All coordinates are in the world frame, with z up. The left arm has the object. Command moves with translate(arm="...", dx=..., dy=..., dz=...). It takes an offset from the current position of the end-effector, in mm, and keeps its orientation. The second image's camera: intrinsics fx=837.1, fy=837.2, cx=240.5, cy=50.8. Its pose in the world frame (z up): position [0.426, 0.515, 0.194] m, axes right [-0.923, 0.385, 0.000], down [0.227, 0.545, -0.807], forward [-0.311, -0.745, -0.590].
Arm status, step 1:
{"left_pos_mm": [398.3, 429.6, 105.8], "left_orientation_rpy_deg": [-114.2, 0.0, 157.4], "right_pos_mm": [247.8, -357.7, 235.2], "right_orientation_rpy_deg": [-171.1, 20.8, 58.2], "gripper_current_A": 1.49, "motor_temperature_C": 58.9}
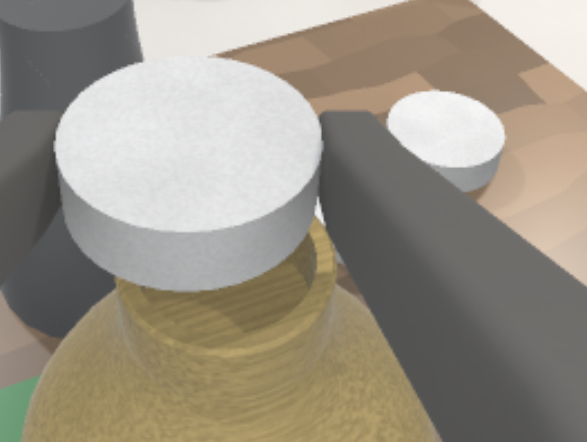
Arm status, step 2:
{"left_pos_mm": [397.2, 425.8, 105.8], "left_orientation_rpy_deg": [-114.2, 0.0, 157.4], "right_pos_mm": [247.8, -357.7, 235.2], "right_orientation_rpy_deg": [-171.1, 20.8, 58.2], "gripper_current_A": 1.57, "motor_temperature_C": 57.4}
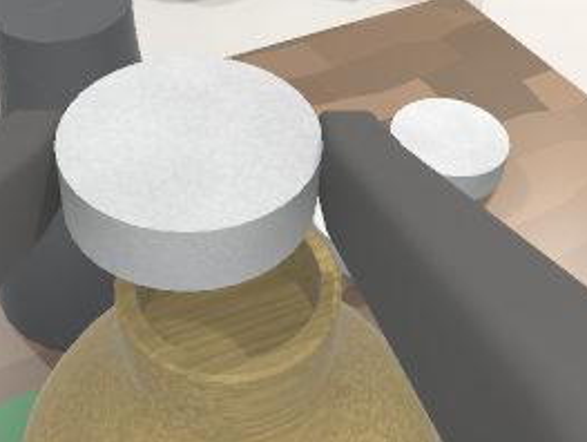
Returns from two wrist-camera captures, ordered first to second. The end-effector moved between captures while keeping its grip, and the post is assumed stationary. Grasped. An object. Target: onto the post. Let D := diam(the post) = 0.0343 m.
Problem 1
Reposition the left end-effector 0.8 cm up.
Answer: translate(arm="left", dx=0.0, dy=0.0, dz=8.0)
